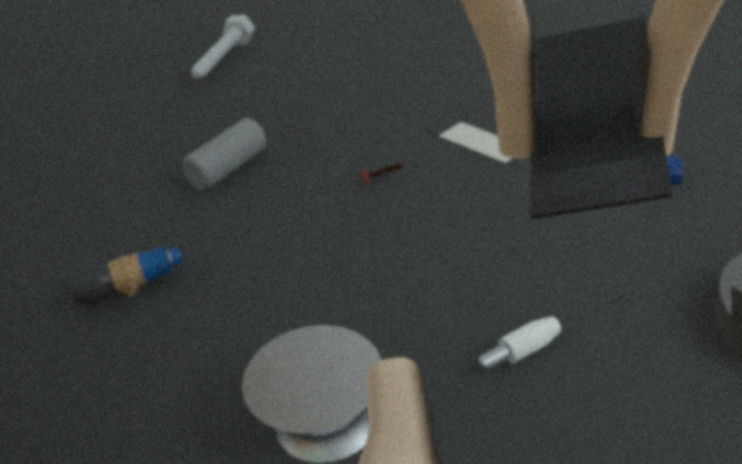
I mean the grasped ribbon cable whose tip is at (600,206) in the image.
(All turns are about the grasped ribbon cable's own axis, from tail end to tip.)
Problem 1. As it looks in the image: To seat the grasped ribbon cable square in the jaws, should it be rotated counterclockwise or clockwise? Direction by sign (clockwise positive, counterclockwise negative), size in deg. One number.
14

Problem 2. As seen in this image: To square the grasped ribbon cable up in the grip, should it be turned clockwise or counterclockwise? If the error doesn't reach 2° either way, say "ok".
Clockwise

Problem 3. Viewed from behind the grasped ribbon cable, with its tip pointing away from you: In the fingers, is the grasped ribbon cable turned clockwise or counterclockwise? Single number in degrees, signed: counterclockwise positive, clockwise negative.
-14

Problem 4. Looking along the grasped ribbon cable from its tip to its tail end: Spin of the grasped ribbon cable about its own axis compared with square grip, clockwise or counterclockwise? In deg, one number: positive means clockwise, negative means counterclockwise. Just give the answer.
-14
